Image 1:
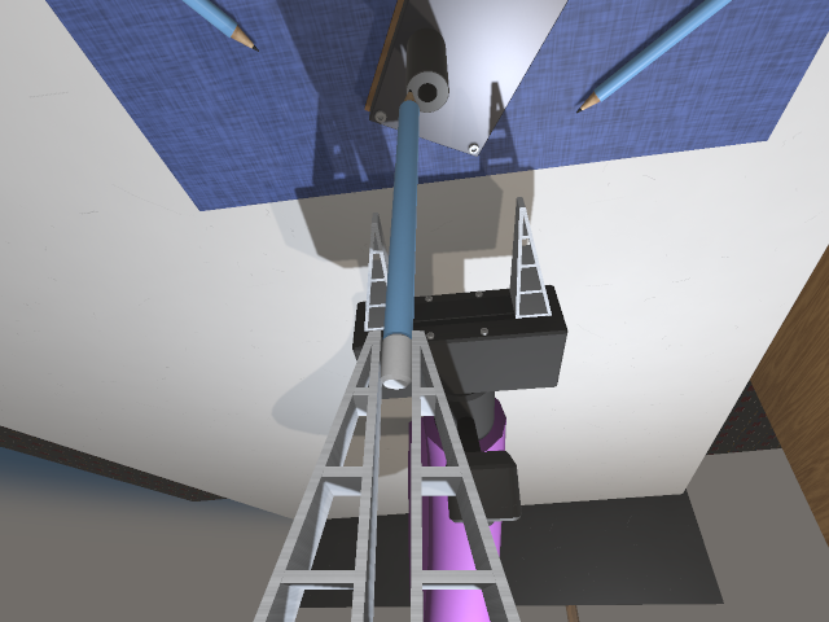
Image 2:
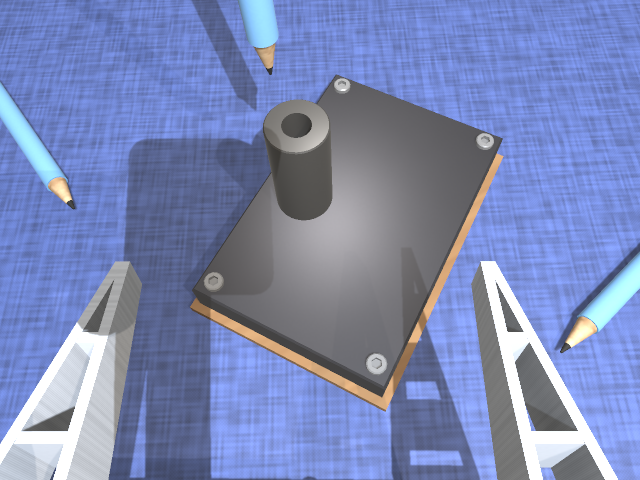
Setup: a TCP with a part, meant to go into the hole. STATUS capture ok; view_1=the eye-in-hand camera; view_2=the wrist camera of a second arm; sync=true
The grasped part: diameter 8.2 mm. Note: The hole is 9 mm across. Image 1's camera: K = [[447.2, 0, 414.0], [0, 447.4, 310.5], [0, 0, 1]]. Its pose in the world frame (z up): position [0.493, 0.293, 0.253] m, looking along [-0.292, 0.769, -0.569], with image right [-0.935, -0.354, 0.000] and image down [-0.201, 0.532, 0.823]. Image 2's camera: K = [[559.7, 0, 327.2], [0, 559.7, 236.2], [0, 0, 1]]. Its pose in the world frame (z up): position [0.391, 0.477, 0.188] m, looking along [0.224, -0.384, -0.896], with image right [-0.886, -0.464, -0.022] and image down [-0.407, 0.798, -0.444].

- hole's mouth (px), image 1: (427, 92)
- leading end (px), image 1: (410, 90)
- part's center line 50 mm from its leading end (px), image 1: (406, 168)
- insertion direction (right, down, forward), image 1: [0.00, -0.82, 0.57]
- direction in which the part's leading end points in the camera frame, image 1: [0.02, -0.84, 0.55]
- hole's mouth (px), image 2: (296, 125)
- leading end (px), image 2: (270, 73)
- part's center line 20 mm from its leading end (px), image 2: (259, 17)
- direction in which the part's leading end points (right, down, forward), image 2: [0.05, 0.42, 0.91]
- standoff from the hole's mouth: 12 mm
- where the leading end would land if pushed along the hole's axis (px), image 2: (275, 101)
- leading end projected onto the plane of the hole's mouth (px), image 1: (410, 75)
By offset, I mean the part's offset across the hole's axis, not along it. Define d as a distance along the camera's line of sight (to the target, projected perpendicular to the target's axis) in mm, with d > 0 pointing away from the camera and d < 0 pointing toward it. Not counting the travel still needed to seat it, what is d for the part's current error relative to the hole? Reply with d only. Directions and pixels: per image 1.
-8
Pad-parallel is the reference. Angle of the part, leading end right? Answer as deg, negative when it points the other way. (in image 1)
+1
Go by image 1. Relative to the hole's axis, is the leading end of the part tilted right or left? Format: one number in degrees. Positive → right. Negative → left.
+1
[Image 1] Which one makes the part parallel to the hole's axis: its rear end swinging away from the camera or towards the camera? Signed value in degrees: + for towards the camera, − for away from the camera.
+2
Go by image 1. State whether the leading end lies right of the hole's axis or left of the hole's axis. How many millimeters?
left, 7 mm
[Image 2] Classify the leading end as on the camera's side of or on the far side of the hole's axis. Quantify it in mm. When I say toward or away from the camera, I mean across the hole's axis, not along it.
far side, 10 mm
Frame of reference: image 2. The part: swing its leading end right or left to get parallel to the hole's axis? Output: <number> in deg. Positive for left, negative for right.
+2
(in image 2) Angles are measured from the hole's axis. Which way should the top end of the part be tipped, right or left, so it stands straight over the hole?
It should be tipped right.
